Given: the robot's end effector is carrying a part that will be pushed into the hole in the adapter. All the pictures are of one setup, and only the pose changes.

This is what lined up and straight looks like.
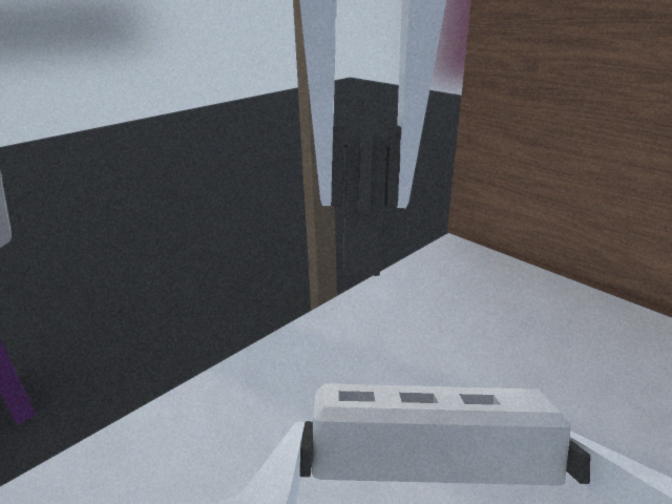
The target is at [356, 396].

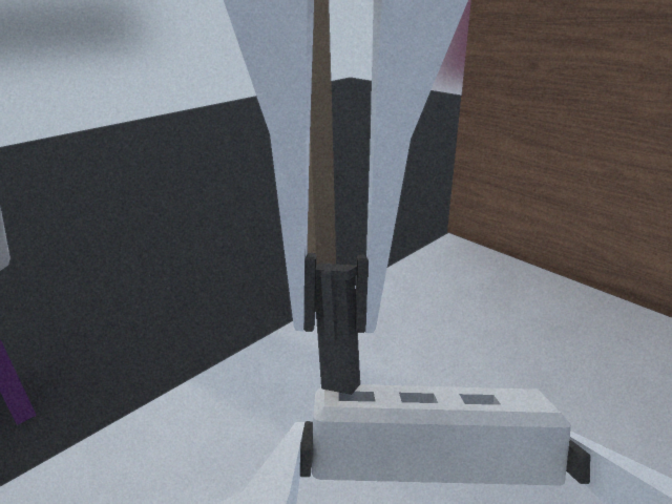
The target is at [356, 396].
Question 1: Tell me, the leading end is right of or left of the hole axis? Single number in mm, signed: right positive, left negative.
-3.7

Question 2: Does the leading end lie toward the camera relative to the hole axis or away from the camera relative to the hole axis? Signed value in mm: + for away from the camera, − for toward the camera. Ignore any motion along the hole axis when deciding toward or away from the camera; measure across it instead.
3.1

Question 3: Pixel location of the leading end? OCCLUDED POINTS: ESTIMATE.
[341, 387]

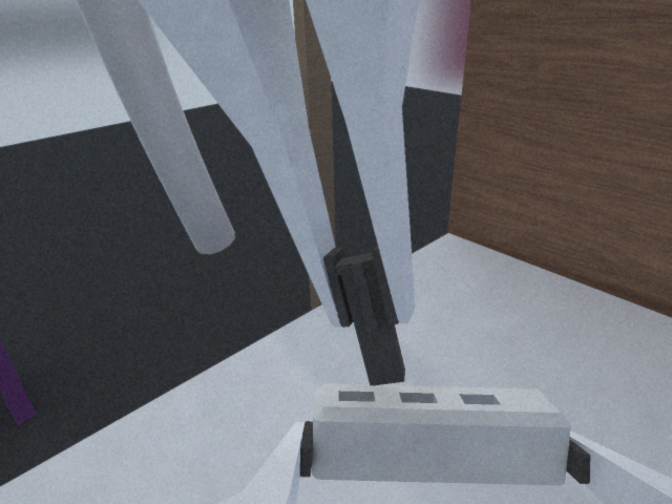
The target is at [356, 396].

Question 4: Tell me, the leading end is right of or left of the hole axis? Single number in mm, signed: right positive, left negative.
7.1

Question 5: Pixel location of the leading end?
[388, 378]

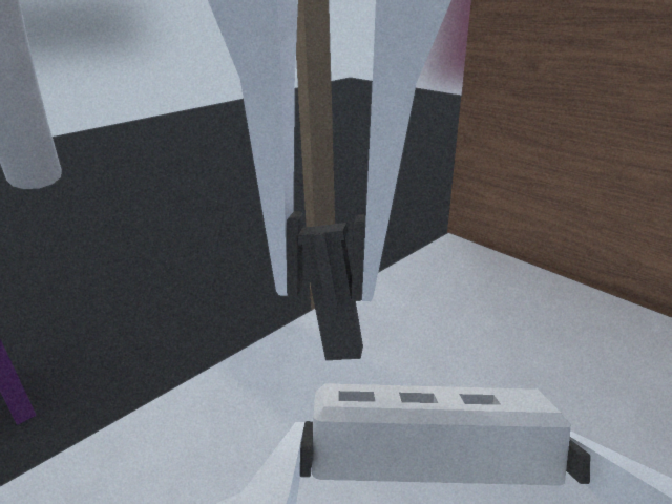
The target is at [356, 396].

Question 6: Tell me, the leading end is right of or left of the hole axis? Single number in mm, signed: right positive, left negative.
-3.0

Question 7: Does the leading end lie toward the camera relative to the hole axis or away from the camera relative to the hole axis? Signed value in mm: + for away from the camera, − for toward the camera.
-2.2

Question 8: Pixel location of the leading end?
[344, 354]

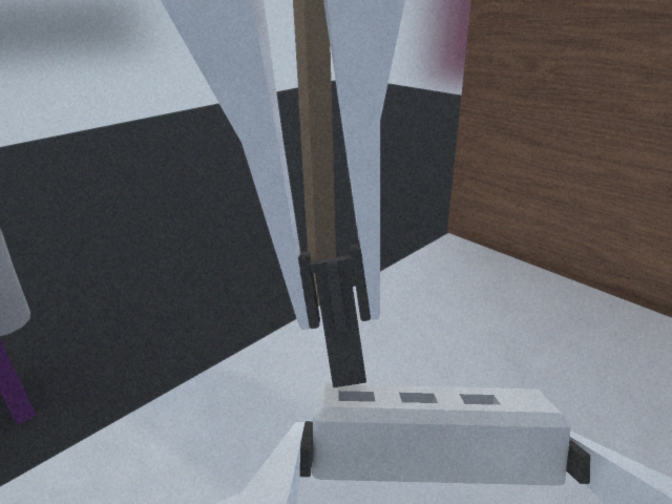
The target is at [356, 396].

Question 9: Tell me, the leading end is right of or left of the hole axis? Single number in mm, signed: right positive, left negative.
-1.8

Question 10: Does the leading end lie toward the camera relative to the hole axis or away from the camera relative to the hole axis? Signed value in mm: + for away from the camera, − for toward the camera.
3.1

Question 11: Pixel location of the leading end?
[349, 381]

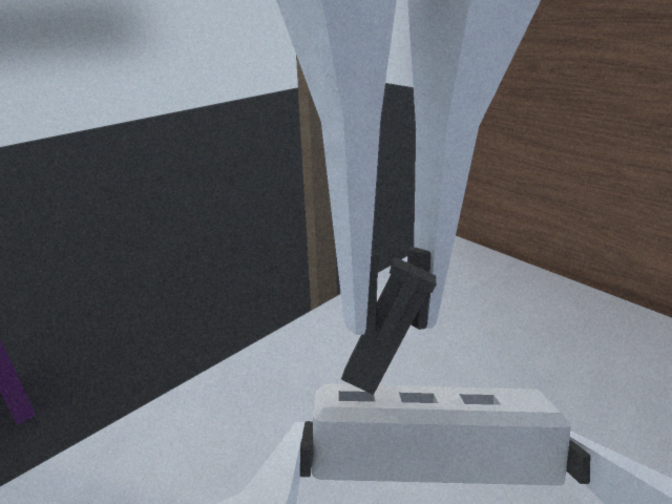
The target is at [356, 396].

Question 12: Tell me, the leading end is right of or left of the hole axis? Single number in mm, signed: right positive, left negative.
0.3

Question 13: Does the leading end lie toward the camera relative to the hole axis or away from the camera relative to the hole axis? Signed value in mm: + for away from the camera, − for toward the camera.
-2.3

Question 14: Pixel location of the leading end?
[358, 381]

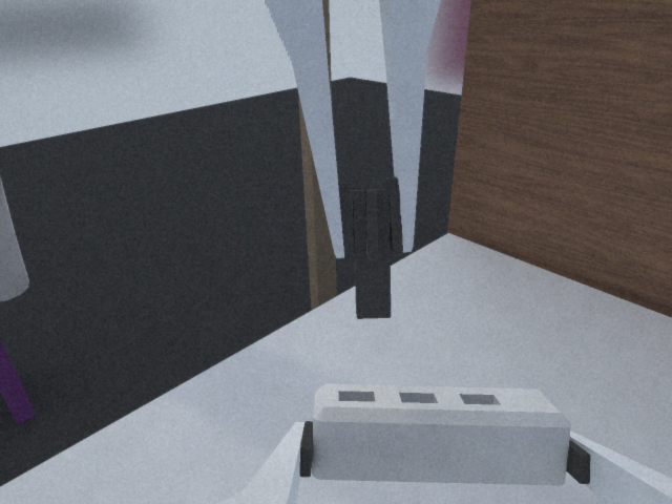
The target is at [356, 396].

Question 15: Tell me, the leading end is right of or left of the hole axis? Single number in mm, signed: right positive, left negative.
3.2

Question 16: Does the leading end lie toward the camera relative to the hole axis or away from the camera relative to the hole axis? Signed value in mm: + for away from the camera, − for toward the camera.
5.5

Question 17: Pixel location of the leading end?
[373, 315]

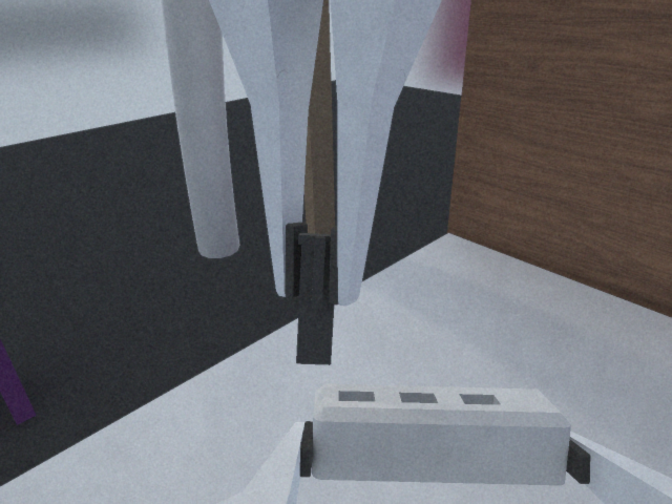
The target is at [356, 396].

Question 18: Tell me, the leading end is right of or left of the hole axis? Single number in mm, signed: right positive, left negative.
-10.3

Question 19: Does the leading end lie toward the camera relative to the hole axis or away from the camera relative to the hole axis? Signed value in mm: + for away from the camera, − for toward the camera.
2.0

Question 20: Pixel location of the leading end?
[313, 361]
